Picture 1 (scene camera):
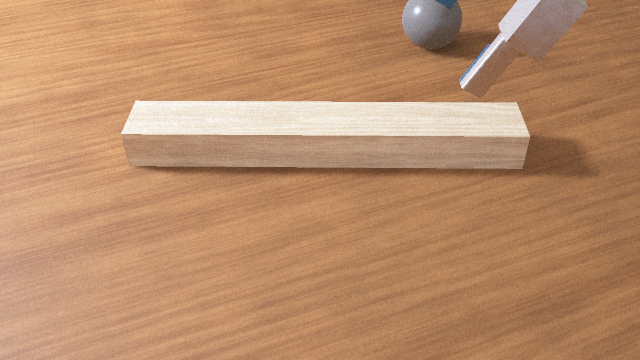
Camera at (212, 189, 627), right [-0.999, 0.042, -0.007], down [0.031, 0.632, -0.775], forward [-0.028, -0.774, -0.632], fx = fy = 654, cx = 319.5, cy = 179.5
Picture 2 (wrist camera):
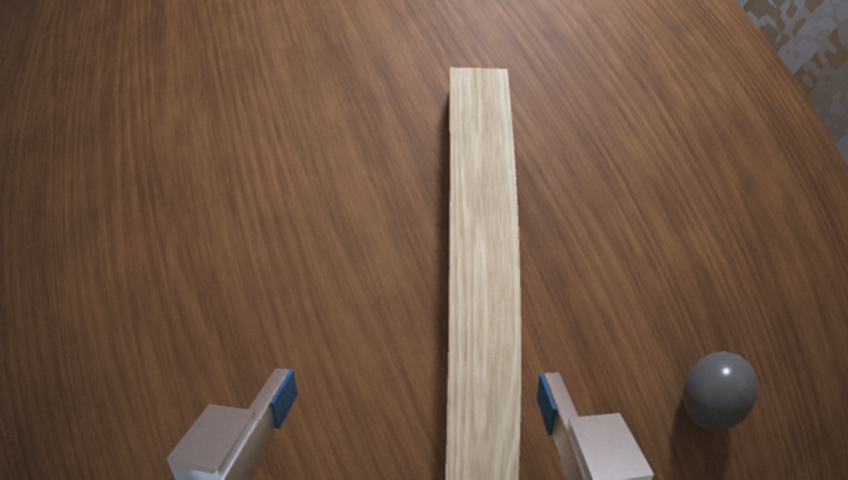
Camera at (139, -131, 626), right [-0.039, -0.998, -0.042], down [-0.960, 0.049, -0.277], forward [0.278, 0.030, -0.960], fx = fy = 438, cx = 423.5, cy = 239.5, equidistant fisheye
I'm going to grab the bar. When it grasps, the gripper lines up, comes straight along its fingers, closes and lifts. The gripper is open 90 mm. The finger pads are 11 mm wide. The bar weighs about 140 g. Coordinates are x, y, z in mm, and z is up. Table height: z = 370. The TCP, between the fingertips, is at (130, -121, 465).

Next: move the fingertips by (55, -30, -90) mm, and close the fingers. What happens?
It's held firmly, and lifts cleanly.
